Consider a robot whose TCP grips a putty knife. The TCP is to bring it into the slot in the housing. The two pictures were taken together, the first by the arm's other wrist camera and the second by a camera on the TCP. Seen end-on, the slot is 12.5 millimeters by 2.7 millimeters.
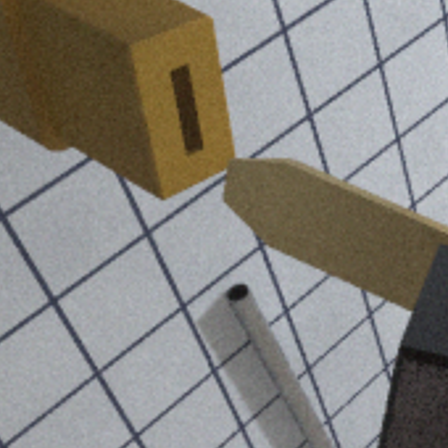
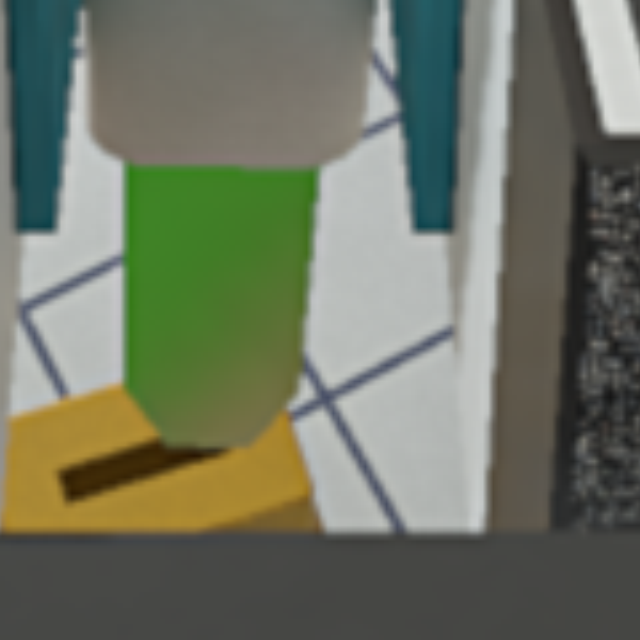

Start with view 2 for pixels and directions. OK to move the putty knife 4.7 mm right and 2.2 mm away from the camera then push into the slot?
Not yet. That move goes the wrong way. Tilt the putty knife's back end 4° left and 13° towards the camera, pivoting on its tip. Twist it 18° counterclockwise, as seen from its back end. Move the putty knife 4.7 mm left and 2.2 mm away from the camera. Then guide it straight in.
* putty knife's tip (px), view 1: [227, 179]
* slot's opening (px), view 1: [187, 111]
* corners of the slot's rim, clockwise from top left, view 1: [169, 71], [188, 63], [204, 148], [186, 156]
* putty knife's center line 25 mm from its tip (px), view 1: [400, 256]
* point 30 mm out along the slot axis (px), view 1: [354, 201]
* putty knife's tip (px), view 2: [209, 440]
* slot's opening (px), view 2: [143, 461]
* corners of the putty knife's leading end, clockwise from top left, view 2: [168, 433], [251, 434], [251, 447], [167, 446]
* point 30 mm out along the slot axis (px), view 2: [123, 322]
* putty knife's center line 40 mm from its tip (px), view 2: [225, 78]
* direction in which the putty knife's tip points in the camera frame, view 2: [-0.03, 0.70, 0.71]
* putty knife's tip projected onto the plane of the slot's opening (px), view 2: [212, 483]
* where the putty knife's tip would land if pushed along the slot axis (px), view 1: [173, 148]
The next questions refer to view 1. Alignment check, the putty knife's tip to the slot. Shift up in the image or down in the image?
up
